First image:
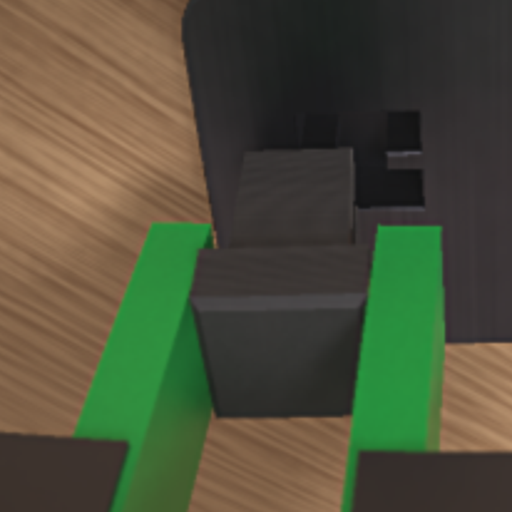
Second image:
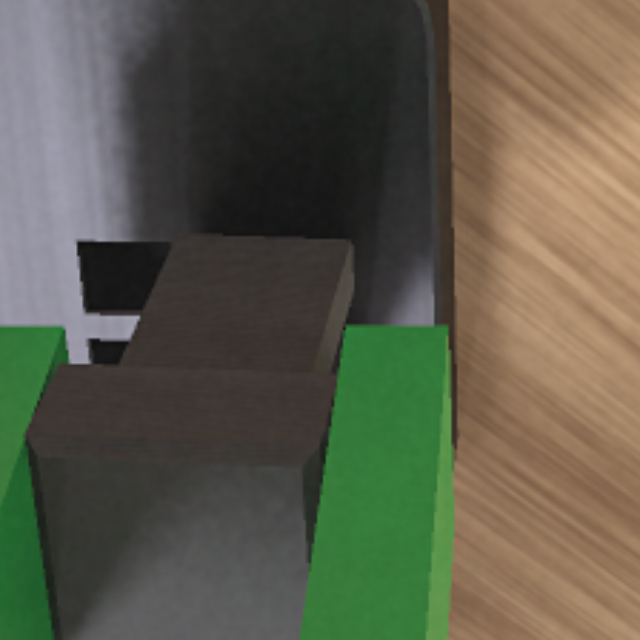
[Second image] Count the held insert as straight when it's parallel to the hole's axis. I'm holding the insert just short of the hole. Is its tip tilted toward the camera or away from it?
Toward the camera.
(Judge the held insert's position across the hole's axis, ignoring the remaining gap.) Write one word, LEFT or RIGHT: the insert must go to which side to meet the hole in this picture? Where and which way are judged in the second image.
LEFT
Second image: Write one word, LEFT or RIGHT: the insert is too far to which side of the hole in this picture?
RIGHT
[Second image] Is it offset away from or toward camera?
Toward
